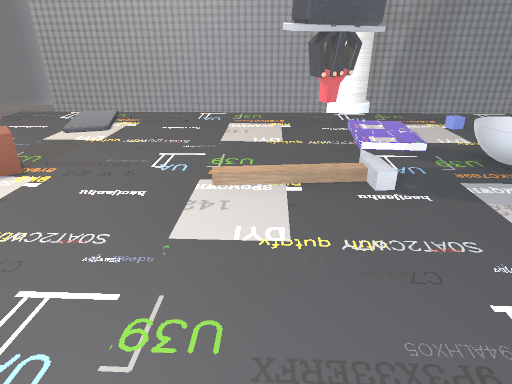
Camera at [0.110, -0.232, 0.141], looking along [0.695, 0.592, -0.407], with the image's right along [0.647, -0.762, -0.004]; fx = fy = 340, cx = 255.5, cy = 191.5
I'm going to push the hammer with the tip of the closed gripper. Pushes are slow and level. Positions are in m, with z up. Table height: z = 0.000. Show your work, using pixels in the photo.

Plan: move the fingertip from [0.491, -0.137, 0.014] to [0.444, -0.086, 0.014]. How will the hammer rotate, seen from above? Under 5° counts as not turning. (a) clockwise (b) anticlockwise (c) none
Center of mass: [364, 170]
Path: [415, 166] to [352, 167]
The line of the push goes through the center of mass.
That leaves almost no lever to turn it.
Answer: c
